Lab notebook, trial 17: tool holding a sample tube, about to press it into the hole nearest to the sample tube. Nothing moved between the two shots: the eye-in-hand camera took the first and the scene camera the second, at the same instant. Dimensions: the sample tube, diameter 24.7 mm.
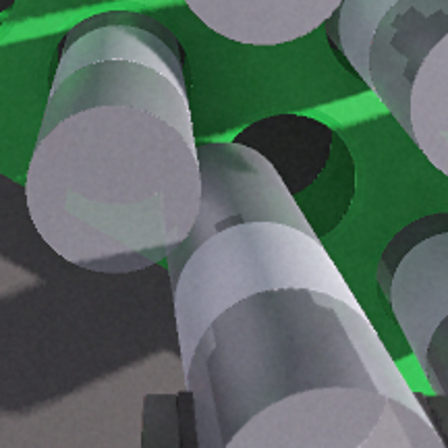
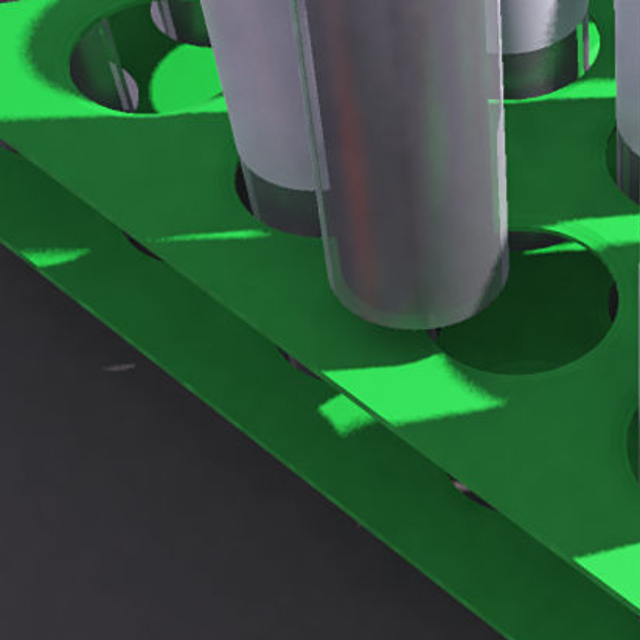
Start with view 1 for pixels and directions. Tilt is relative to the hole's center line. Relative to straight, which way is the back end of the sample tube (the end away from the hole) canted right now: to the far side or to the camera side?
Camera side

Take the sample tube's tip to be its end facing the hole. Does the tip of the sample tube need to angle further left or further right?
Further right

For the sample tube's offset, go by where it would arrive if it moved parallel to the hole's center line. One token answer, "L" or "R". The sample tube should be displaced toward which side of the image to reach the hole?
R

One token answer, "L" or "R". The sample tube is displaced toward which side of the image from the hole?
L

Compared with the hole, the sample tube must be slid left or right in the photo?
Right
